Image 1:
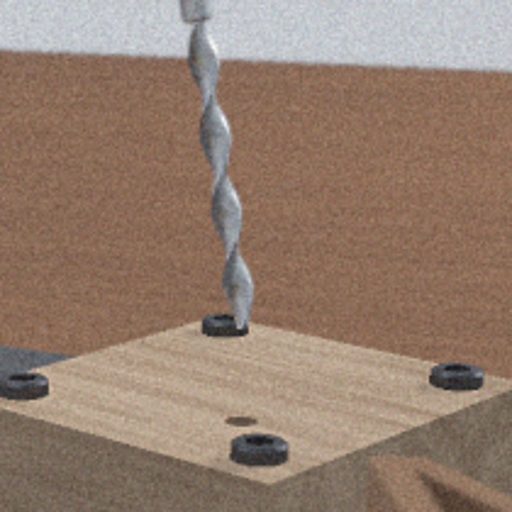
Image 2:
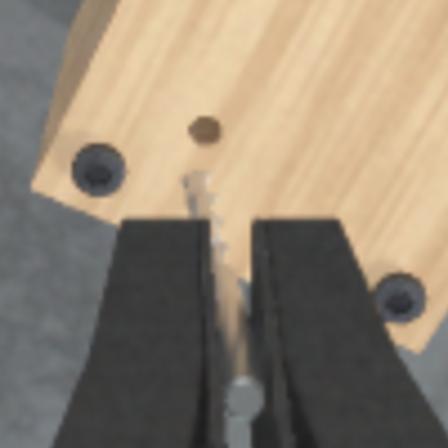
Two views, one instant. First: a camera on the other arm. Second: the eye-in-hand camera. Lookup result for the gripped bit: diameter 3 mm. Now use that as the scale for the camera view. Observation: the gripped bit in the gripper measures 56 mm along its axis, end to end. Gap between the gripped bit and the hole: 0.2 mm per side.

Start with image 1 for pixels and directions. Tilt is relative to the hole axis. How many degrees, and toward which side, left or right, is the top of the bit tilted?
10.3 degrees, left

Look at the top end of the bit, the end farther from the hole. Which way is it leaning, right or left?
Left

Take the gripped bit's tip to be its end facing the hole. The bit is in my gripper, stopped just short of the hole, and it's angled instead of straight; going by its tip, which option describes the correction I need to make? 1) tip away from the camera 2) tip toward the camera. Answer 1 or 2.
1
